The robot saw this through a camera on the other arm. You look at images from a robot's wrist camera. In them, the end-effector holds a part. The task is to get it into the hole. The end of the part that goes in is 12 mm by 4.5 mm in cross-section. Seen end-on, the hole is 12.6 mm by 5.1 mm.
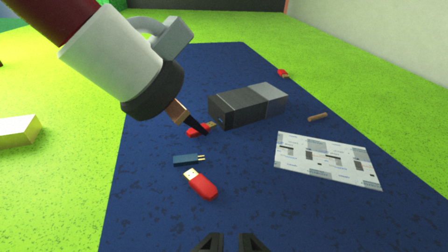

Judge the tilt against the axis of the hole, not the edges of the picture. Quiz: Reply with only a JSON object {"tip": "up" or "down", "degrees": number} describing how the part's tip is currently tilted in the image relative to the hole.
{"tip": "up", "degrees": 5}

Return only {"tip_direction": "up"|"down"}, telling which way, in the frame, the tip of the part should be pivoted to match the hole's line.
{"tip_direction": "down"}

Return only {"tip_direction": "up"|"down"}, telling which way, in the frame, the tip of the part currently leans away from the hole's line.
{"tip_direction": "up"}
